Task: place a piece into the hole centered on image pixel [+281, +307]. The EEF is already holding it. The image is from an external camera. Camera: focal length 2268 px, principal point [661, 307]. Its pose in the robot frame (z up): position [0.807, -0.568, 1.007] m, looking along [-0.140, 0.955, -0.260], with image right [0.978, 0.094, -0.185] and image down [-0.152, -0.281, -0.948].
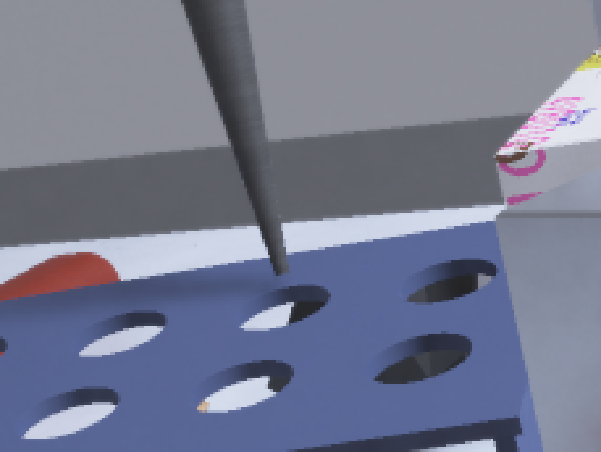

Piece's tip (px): [282, 274]
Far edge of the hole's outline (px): [276, 289]
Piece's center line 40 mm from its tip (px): [220, 27]
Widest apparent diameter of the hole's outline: 101 px
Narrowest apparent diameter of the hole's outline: 37 px
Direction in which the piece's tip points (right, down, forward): [0.24, 0.97, 0.06]
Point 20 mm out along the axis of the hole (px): [246, 189]
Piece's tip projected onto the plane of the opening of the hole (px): [285, 282]

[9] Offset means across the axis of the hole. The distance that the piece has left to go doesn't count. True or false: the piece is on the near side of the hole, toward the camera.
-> False

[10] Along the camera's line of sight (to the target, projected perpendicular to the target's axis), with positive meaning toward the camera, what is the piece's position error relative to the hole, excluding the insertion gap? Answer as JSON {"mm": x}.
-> {"mm": -9.7}

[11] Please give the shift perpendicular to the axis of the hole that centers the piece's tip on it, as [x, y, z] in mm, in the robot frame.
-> [1.6, -9.6, -1.5]

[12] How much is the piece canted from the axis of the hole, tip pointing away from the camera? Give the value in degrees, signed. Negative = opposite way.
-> -20

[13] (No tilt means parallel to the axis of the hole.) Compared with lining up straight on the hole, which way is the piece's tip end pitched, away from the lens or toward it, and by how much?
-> Toward the lens, 20°

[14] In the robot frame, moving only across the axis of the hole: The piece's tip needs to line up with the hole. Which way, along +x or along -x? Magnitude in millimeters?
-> +x, 1.6 mm

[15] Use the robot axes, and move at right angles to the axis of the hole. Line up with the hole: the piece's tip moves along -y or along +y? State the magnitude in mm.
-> -y, 9.6 mm

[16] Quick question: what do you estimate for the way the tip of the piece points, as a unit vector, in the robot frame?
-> [0.07, -0.19, -0.98]
